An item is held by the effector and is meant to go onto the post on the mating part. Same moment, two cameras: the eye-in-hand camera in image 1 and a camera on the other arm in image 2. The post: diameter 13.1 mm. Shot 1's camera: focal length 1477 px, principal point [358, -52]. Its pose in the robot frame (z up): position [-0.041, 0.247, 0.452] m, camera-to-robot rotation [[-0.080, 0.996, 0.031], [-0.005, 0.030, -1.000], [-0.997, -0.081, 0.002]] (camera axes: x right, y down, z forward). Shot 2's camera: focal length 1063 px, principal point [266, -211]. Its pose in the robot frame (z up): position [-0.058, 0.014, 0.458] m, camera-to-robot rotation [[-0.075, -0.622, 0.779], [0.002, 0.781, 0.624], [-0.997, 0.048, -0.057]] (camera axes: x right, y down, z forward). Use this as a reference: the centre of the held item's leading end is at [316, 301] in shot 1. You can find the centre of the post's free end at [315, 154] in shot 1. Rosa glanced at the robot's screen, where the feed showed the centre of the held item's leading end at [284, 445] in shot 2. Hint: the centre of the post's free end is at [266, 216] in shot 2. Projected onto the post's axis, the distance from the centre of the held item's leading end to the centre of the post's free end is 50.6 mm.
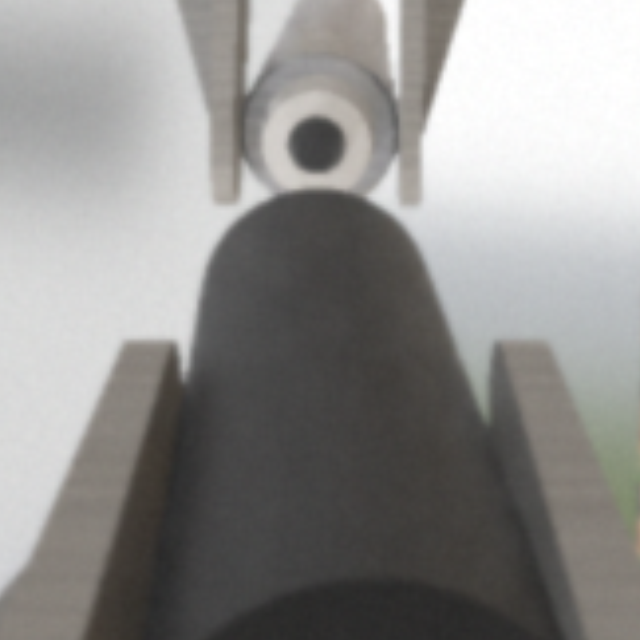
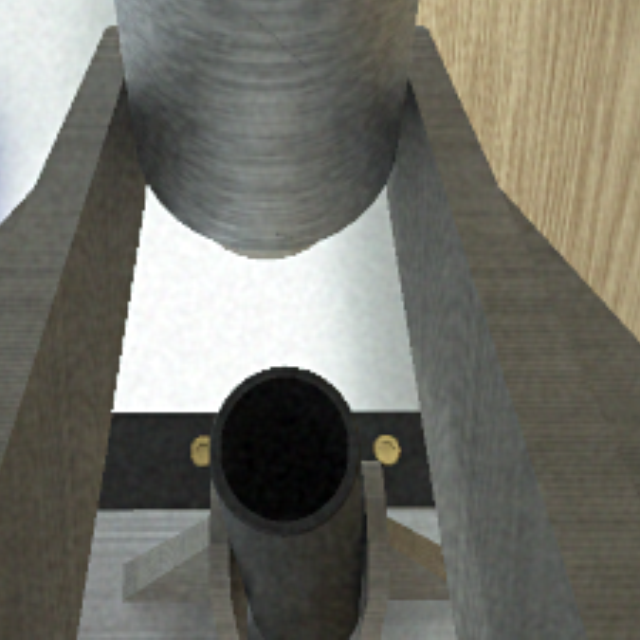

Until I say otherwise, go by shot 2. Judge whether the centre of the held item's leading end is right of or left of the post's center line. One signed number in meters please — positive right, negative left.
0.0019
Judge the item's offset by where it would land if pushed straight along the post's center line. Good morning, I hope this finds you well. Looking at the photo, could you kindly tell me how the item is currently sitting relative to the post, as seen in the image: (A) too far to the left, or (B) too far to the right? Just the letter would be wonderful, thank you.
B
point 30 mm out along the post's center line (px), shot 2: [266, 372]
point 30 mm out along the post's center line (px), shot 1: [302, 224]
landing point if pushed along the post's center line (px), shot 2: [291, 212]
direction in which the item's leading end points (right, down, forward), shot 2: [-0.07, -0.76, -0.65]
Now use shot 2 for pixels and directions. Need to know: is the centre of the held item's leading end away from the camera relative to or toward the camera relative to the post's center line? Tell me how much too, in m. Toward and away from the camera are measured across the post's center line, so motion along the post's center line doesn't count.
away, 0.0004 m
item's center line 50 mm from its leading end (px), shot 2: [303, 574]
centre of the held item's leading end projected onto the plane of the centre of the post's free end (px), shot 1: [333, 157]
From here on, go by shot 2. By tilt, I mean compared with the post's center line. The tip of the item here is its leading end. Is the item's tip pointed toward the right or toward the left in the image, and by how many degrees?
Toward the left, 4°
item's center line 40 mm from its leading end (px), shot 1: [342, 572]
